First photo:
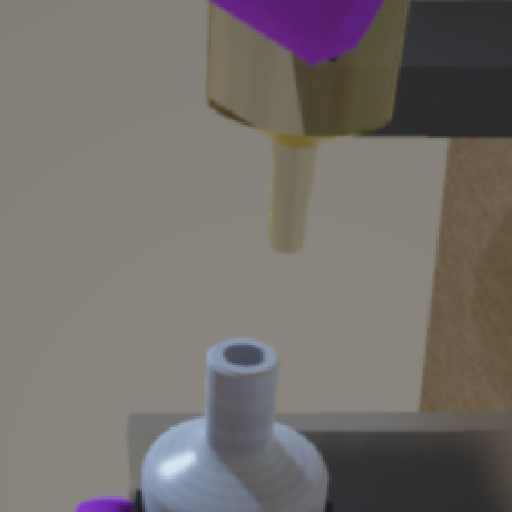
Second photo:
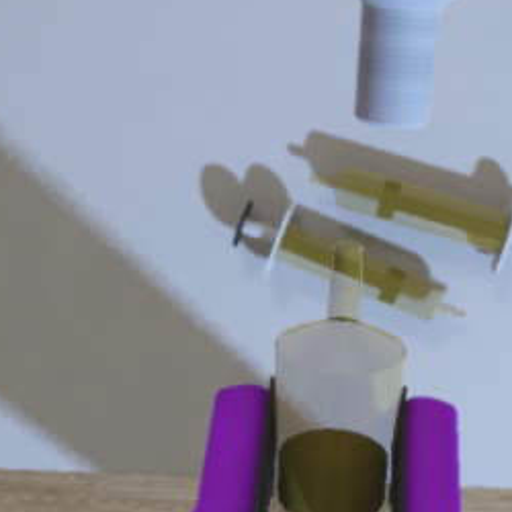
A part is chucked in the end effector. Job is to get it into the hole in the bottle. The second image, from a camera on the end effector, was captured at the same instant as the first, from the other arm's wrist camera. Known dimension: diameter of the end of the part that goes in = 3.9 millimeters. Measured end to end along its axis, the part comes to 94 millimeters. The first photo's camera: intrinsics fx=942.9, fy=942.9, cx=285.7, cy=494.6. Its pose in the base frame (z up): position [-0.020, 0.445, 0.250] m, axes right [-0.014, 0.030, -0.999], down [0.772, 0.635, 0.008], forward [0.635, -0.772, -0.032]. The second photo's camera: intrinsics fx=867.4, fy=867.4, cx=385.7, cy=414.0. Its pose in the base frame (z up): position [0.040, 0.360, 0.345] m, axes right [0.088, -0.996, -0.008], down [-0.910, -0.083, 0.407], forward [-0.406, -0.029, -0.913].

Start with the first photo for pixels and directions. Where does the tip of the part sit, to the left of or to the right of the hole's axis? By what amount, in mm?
3.2 mm right

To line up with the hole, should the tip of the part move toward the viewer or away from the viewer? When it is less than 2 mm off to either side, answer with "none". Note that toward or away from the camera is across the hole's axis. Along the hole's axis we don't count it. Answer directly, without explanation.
Away

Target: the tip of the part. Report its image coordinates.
[285, 245]

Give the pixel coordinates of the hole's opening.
[244, 355]

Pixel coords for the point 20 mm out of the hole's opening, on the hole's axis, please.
[257, 165]

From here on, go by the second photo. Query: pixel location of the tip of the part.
[348, 243]

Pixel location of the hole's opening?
[391, 121]

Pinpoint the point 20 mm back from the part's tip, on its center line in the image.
[337, 400]

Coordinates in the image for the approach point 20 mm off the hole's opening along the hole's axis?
[375, 304]

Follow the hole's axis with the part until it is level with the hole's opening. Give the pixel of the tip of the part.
[357, 113]

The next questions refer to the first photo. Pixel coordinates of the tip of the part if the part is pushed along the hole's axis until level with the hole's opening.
[273, 375]
